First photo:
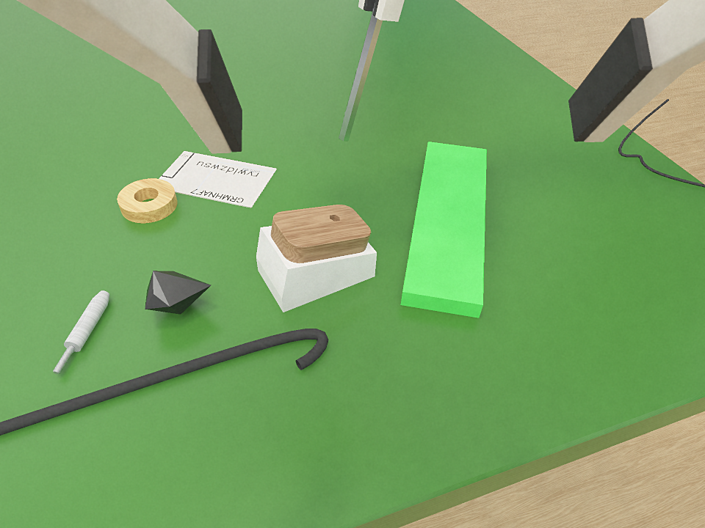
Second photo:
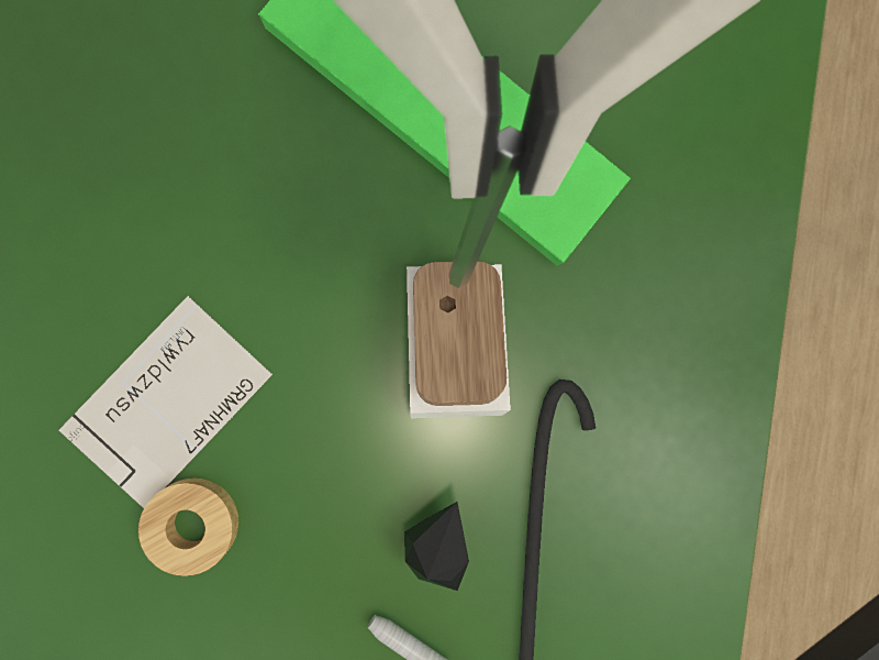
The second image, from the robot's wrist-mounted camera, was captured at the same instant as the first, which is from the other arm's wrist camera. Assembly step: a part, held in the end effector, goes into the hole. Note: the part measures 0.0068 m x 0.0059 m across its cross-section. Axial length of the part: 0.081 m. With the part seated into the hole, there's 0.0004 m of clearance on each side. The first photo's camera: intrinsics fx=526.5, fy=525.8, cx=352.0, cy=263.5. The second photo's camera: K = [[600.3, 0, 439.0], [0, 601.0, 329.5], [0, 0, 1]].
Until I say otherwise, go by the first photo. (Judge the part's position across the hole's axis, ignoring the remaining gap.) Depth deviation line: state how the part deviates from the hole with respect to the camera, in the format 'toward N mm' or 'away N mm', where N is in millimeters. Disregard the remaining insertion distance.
toward 4.8 mm
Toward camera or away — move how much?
4.8 mm away from the camera.
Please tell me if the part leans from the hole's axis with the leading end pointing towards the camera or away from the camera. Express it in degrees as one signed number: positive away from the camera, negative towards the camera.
3
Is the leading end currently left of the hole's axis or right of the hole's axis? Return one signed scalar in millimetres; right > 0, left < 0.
-6.2
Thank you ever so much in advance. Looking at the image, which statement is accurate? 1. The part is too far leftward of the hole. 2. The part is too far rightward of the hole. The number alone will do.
1
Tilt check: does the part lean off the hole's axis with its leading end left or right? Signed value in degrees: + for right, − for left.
-2
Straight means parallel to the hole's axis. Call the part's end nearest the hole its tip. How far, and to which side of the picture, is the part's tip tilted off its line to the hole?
2° to the left
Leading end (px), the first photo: (343, 138)
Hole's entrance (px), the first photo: (334, 217)
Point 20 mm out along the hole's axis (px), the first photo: (341, 191)
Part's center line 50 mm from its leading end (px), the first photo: (367, 53)
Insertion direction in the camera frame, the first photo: [-0.22, 0.76, 0.61]
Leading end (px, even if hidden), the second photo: (458, 278)
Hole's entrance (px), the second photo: (447, 304)
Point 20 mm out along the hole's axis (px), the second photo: (450, 289)
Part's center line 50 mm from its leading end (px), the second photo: (483, 211)
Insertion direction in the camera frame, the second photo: [-0.04, 0.23, 0.97]
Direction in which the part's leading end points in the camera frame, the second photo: [-0.09, 0.23, 0.97]
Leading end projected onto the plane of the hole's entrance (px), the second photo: (449, 322)
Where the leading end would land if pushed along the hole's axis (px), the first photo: (324, 219)
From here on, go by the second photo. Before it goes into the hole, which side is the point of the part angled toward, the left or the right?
It's angled toward the left.
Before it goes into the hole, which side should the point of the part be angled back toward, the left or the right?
It should be angled back toward the right.
